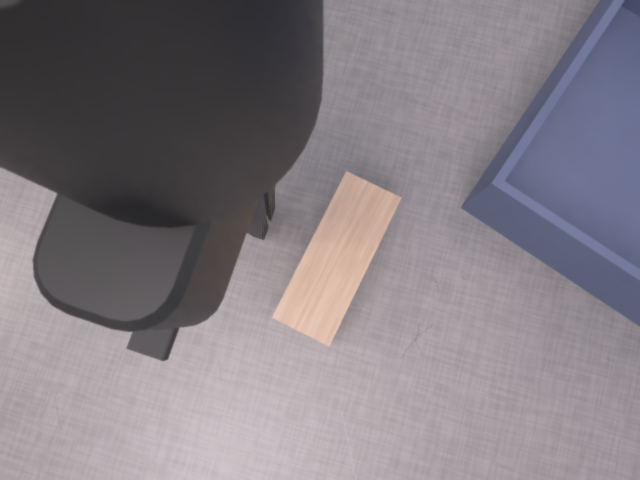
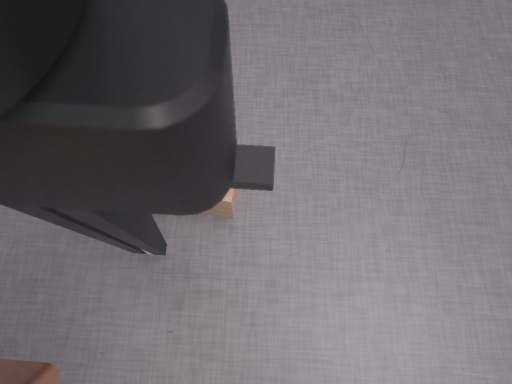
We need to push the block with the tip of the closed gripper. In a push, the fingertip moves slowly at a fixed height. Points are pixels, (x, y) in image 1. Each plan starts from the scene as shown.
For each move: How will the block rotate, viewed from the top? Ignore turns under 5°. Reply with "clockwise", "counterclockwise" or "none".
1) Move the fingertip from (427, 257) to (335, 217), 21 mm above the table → counterclockwise
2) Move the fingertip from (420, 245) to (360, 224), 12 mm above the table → counterclockwise
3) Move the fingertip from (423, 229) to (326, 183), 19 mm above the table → counterclockwise
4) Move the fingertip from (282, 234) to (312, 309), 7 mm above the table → counterclockwise
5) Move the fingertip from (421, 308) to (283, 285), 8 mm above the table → clockwise
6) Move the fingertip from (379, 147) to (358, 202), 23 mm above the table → none
